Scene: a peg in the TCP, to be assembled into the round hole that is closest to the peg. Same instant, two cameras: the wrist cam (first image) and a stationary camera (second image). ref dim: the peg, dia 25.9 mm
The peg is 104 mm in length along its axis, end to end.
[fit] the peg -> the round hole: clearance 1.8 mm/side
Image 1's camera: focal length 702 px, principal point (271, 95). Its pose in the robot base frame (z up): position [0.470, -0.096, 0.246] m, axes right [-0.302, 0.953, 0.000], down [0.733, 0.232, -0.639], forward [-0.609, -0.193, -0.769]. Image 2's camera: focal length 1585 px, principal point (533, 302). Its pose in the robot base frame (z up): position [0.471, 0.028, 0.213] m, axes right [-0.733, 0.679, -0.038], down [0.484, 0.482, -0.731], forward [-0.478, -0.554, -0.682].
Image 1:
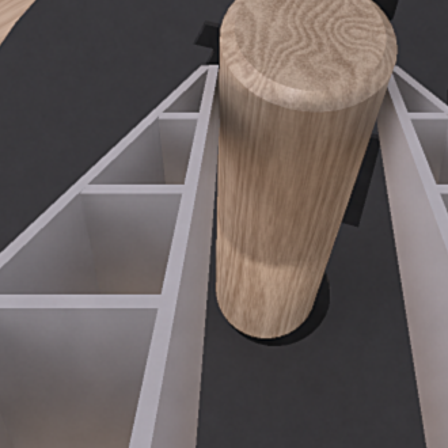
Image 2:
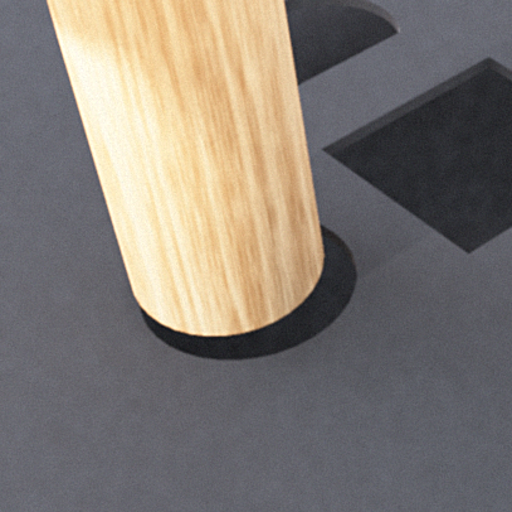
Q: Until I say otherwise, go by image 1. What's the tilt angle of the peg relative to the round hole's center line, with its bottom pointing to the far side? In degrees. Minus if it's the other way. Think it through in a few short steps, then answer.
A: If it were straight, the peg would be seen about 24° from end-on
It's seen about 21° from end-on
Its top leans 24 - 21 = 3° to the near side, so its bottom points to the far side
=> 3
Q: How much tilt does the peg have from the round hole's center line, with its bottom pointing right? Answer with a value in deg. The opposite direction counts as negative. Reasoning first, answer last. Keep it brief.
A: Bottom at (265, 290)
50 mm back along its center line: (280, 203)
If it were straight, that would be at (263, 188)
The difference has a component of 16.7 px right
At about 4.83 px/mm, that's 16.7 / 4.83 = 3.5 mm
Its top leans asin(3.5 / 50) = 4° that way, so its bottom points left
=> -4
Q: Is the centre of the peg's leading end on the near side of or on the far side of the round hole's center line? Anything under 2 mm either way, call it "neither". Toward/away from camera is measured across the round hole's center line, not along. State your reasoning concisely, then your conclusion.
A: Image 1: bottom at (265, 290), round hole at (275, 290)
Image 2: bottom at (229, 272), round hole at (248, 283)
Let g be the gap along the axis, d the offset away from image 1's camera, and s the offset to the right in image 1
s ≈ -2.6 mm
In image 1 it looks 0.0 mm out along the axis: 0.41 g + 0.91 d + 0.01 s = 0.0
In image 2 it looks 1.9 mm out along the axis: 0.76 g + 0.46 d - 0.46 s = 1.9
Solving: g = 1.2 mm, d = -0.5 mm
=> neither
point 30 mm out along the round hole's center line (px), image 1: (275, 235)
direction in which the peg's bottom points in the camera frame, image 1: [-0.07, 0.58, 0.81]
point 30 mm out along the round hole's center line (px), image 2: (209, 102)
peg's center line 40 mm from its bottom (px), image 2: (177, 40)
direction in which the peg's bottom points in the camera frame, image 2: [0.01, 0.66, 0.75]
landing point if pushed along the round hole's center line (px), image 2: (231, 279)
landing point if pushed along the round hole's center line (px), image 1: (265, 292)
